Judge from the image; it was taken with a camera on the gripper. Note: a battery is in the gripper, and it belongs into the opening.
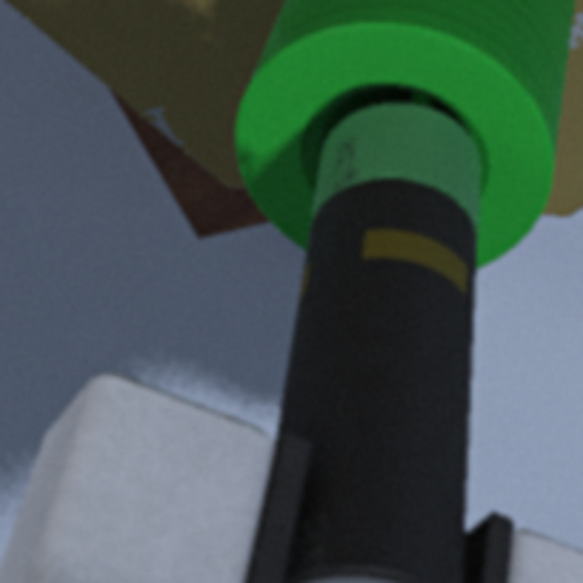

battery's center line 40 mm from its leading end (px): (366, 516)
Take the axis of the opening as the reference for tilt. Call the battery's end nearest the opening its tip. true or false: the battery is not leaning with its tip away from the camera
true
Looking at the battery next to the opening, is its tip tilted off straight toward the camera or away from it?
Its tip is tilted off toward the camera.
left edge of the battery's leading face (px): (323, 147)
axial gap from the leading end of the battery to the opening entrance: 3.7 mm
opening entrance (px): (394, 161)
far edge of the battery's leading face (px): (386, 219)
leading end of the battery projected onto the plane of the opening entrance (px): (408, 140)
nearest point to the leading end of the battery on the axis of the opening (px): (388, 184)
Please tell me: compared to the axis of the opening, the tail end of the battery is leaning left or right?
right
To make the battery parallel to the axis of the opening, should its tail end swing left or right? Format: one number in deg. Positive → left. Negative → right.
5.6
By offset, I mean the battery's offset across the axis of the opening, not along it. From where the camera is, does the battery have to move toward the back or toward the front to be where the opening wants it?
back
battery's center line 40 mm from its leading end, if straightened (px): (315, 489)
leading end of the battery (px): (402, 163)
